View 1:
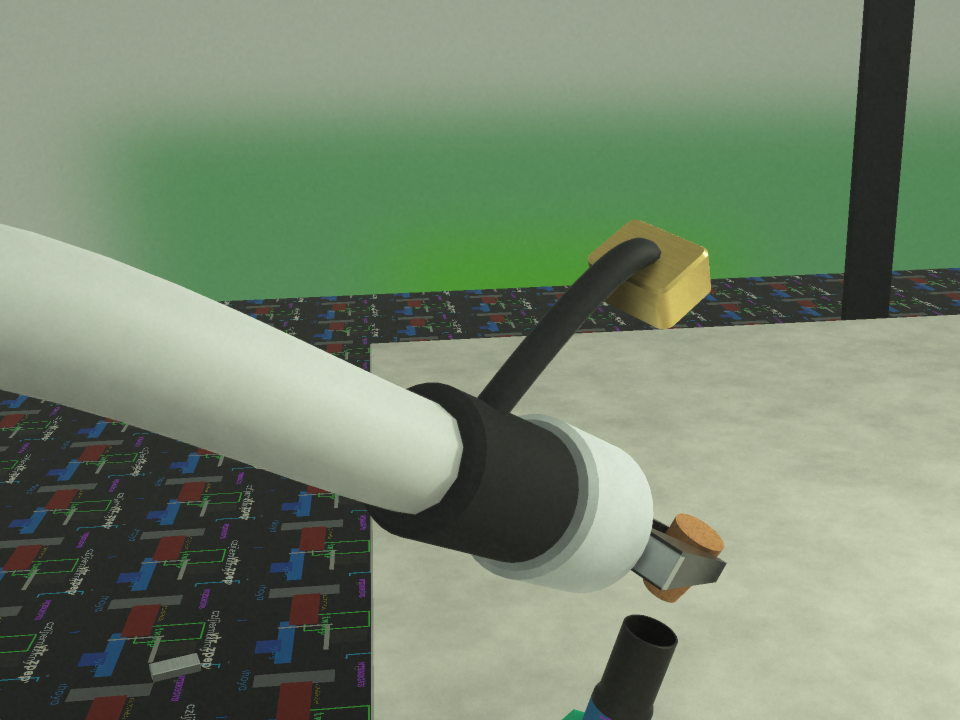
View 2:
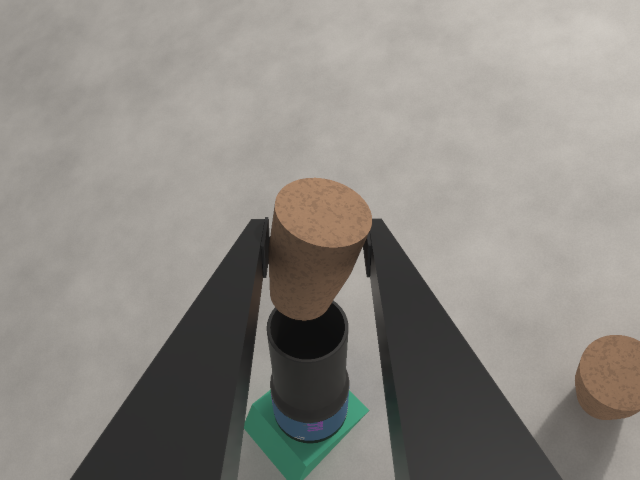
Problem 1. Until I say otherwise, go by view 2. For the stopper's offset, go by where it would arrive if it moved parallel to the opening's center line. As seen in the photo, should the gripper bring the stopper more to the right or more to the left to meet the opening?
It should bring it more to the right.
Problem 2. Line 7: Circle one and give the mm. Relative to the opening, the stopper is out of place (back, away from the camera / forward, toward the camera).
Forward, toward the camera, 4.0 mm
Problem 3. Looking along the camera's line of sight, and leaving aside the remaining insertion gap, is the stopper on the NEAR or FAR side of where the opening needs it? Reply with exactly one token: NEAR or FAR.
NEAR
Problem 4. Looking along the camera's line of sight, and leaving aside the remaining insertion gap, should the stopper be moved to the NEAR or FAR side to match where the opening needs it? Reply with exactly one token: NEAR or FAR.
FAR
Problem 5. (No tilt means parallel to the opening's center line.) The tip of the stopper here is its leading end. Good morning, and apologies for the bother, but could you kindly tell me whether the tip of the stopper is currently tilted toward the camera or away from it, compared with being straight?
Toward
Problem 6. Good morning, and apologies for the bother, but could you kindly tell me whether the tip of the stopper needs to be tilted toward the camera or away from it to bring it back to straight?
Away
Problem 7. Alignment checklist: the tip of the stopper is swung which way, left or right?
left
